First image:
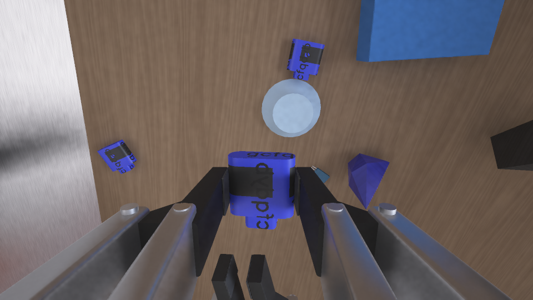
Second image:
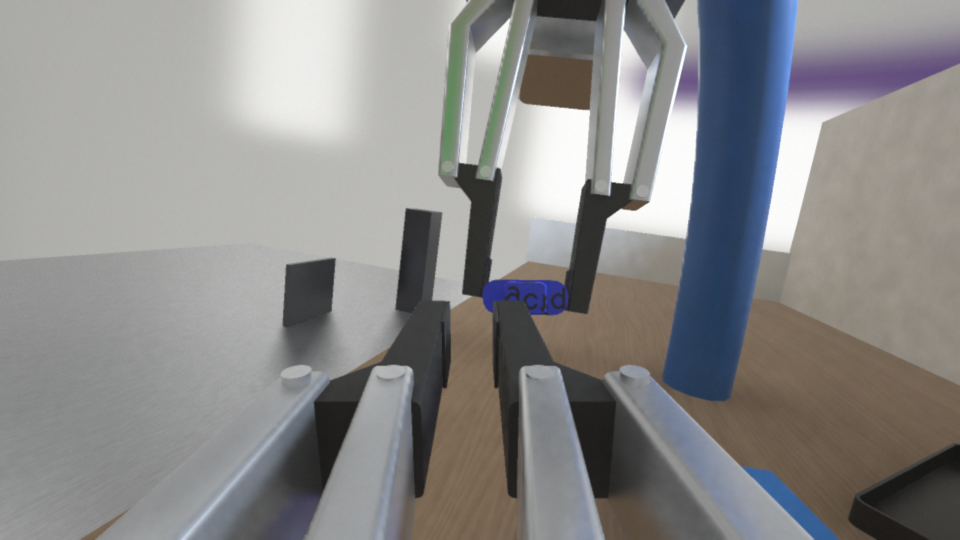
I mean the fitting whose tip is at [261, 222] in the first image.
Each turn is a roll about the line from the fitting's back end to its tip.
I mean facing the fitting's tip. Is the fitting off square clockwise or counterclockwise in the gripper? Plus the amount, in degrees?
8° counterclockwise
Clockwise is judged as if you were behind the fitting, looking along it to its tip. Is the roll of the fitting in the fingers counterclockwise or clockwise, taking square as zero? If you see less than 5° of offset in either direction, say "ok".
clockwise
